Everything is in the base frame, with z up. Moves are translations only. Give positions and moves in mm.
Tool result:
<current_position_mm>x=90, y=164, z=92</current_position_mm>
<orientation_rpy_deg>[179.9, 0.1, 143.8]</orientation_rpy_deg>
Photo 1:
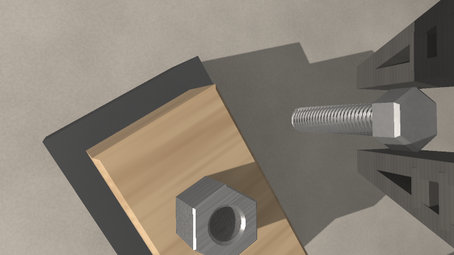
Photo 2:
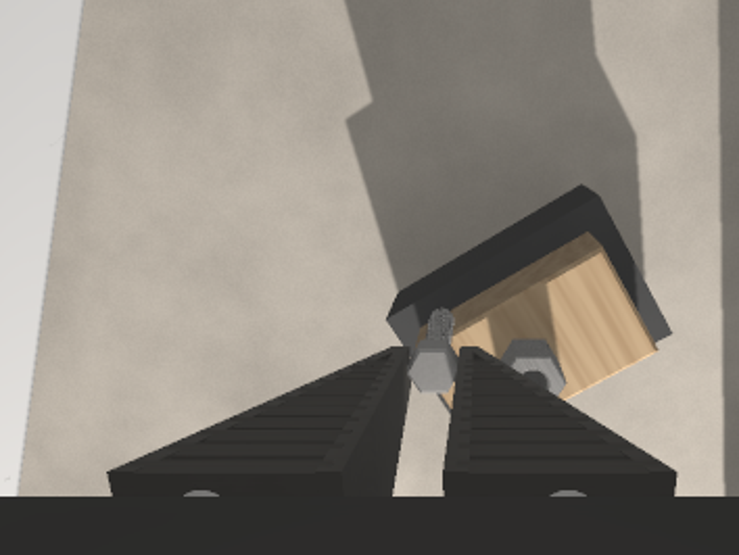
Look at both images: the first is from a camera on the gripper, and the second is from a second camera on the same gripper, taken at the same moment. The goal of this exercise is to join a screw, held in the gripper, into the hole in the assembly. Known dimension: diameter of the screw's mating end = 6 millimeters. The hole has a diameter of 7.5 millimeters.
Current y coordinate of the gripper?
164
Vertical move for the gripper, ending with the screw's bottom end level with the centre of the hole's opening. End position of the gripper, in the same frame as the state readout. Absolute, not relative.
x=90, y=164, z=90
